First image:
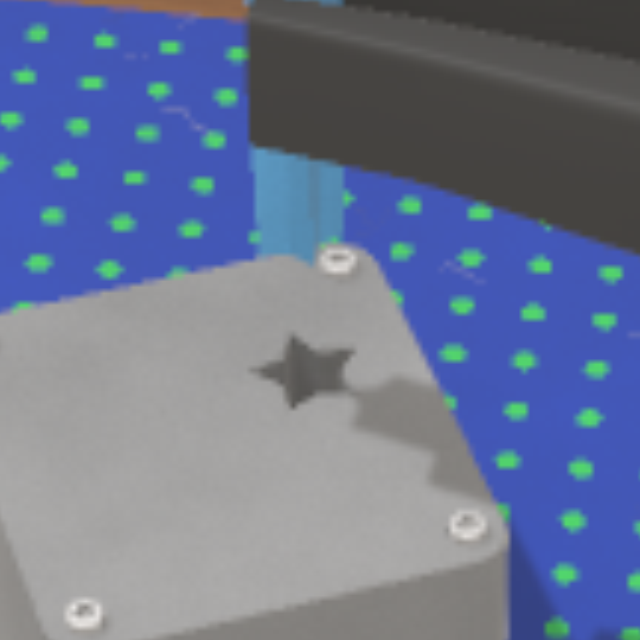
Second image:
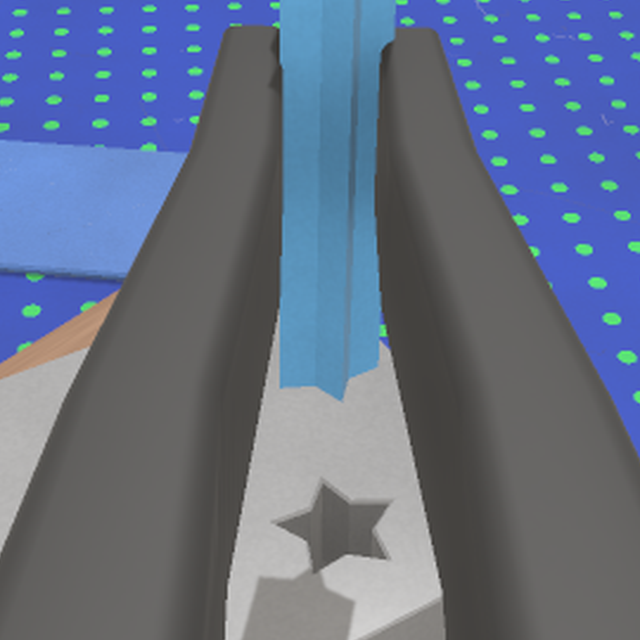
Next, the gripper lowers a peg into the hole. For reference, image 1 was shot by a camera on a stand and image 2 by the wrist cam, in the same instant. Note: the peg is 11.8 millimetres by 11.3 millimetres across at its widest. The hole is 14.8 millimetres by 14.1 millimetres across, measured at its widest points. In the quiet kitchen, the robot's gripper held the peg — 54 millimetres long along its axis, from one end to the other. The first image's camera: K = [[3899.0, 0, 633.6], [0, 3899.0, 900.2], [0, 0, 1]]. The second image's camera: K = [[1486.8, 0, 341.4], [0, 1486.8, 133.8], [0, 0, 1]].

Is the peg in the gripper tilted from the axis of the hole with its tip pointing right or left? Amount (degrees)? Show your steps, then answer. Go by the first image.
Tip at (295, 236)
10 mm back along its center line: (293, 177)
If it were straight, that would be at (293, 177)
The difference has a component of 0.0 px left
At about 7.8 px/mm, that's 0.0 / 7.8 = 0.0 mm
Its top leans asin(0.0 / 10) = 0° that way
Answer: 0°
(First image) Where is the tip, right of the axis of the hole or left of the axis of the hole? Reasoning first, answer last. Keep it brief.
Tip at (295, 236), hole at (308, 370)
Gap along the axis ≈ 25.2 mm
Pushed straight in, it lands at (299, 379)
Its miss has a component of 9.8 px left
Scale that way ≈ 7.39 px/mm
Offset = 9.8 / 7.39 = 1.3 mm
Answer: left
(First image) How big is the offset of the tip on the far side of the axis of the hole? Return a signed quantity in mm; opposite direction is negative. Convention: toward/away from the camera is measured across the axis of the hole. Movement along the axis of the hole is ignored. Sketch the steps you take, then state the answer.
The first image: tip at (295, 236), hole at (308, 370)
The second image: tip at (324, 366), hole at (337, 525)
Let g be the gap along the axis, d the offset away from the first image's camera, and s the offset to the right in the first image
s ≈ -1.3 mm
In the first image it looks 17.3 mm out along the axis: 0.73 g + 0.68 d = 17.3
In the second image it looks -2.1 mm across the axis (right is positive): 0.96 d + 0.29 s = -2.1
Solving: g = 25.4 mm, d = -1.8 mm
Answer: -1.8
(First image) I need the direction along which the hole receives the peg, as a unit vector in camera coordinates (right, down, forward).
[-0.05, 0.64, 0.77]
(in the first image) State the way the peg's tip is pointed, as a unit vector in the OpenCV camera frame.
[-0.05, 0.64, 0.77]
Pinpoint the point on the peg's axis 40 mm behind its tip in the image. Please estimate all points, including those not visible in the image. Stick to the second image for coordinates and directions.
(330, 65)
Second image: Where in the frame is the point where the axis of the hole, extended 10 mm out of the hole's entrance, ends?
(339, 467)
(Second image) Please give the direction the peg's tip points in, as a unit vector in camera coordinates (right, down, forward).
[-0.02, 0.84, 0.54]
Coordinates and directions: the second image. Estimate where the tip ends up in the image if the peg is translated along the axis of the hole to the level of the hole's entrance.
(320, 520)
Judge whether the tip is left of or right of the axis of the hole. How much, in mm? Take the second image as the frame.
left, 2.1 mm
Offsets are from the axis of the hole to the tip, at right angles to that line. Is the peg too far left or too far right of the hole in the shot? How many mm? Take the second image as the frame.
Left, 2.1 mm
